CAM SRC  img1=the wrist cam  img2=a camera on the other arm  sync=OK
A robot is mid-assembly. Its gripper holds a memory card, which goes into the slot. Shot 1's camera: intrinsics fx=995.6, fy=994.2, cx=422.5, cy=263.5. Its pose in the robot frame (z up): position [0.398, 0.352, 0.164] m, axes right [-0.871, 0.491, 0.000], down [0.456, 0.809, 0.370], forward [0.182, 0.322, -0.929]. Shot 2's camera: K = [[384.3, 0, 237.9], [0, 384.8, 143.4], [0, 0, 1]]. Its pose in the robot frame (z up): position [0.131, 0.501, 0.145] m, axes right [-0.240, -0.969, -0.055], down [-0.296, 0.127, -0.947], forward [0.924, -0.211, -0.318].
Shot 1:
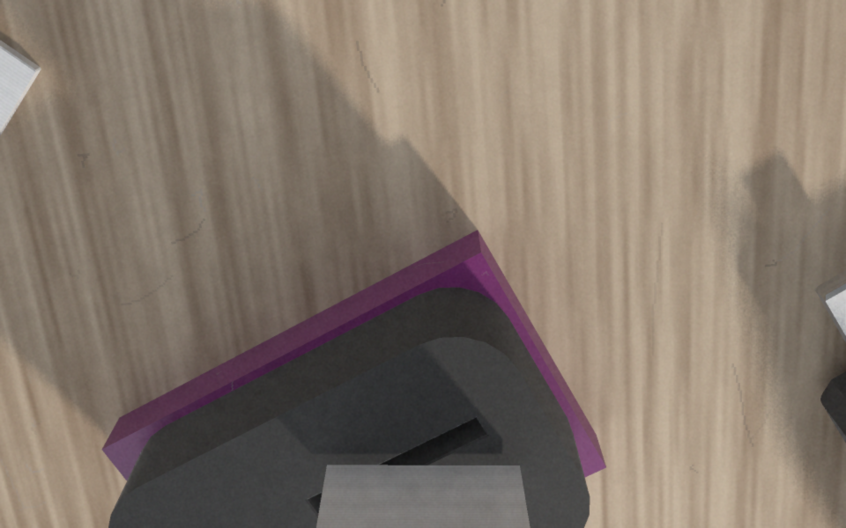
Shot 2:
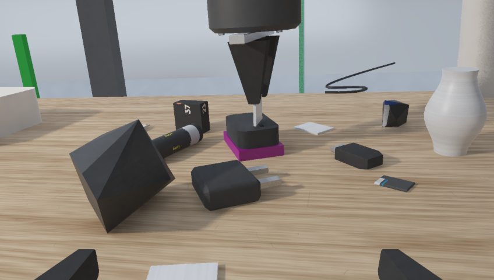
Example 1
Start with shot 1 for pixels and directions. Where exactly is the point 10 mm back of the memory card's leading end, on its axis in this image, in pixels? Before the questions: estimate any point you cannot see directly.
(423, 518)
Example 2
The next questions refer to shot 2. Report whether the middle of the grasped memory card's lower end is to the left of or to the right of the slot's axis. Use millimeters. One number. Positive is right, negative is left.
0
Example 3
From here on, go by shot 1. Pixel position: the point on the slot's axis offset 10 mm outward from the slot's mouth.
(393, 515)
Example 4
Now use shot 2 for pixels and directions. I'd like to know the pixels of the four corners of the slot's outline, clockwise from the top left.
(252, 119), (255, 119), (264, 126), (261, 126)
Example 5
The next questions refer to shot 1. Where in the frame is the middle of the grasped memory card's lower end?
(423, 471)
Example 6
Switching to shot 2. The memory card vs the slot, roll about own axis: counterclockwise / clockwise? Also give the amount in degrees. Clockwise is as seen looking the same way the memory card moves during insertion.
Clockwise, 29°
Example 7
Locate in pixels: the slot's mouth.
(258, 123)
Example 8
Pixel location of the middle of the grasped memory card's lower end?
(258, 122)
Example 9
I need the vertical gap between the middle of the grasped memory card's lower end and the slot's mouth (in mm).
2 mm
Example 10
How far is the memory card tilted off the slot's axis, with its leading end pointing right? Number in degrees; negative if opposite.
-1
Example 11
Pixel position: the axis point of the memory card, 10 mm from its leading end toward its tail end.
(257, 110)
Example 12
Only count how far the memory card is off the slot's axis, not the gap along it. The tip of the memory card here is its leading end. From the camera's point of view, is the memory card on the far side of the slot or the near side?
The near side
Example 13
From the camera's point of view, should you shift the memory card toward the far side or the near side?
The far side
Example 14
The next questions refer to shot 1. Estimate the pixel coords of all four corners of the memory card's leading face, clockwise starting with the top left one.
(327, 464), (519, 464), (519, 479), (327, 478)
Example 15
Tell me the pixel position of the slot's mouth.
(395, 468)
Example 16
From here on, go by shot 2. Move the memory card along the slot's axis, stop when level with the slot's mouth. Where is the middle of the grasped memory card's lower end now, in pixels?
(258, 124)
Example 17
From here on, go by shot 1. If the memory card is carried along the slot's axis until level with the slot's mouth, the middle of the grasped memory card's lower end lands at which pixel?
(423, 464)
